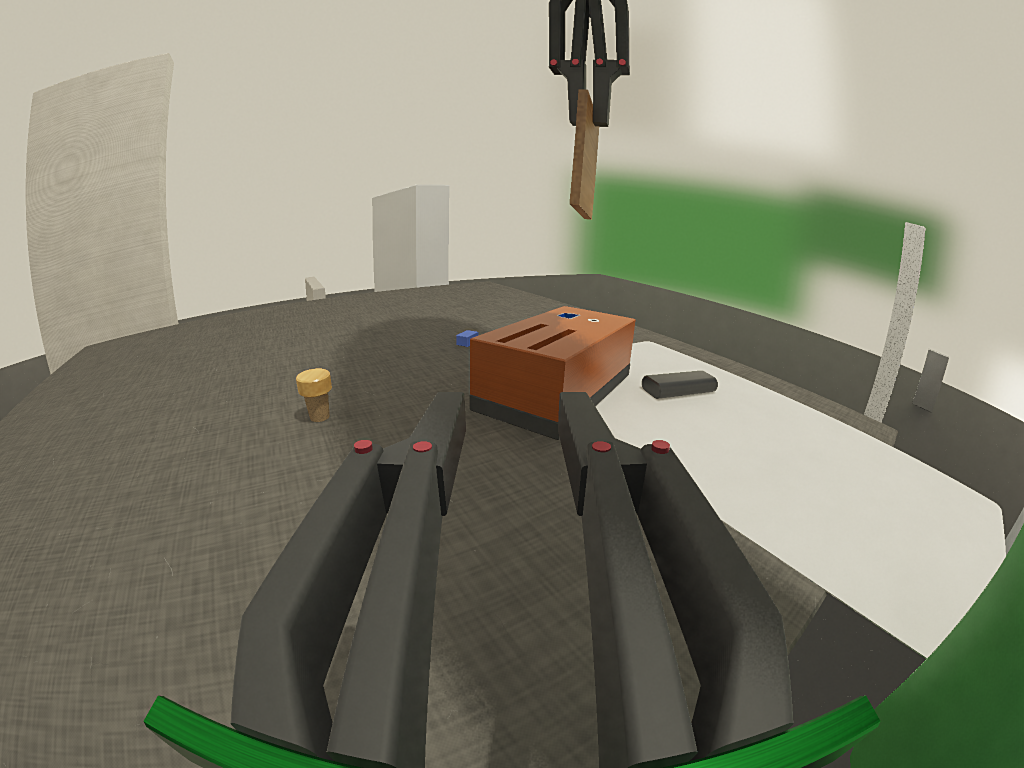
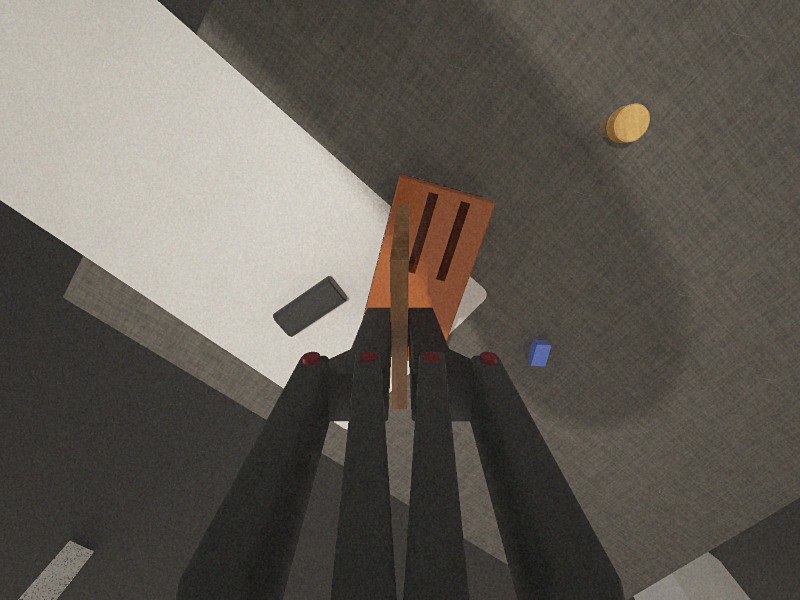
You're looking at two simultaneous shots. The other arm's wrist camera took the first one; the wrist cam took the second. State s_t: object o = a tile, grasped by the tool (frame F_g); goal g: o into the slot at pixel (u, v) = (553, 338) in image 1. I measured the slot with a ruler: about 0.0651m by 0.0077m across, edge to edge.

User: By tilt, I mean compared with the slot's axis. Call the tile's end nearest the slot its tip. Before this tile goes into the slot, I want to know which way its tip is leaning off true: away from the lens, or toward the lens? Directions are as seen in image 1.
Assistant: Toward the lens
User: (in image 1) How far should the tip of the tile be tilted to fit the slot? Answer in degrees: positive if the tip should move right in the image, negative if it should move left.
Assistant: +2°
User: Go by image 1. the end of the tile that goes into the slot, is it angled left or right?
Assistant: left
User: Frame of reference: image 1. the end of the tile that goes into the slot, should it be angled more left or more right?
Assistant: right
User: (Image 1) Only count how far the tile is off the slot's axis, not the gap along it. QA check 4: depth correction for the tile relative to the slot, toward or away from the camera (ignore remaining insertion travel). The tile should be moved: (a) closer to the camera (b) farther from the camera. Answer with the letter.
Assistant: b
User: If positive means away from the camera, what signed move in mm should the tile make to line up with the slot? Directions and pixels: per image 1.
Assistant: +5.4 mm
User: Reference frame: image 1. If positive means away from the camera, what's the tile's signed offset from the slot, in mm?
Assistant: -5.4 mm
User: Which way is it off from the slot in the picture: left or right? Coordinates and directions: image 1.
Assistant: Right
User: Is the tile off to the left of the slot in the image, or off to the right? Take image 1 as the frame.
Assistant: It's off to the right.
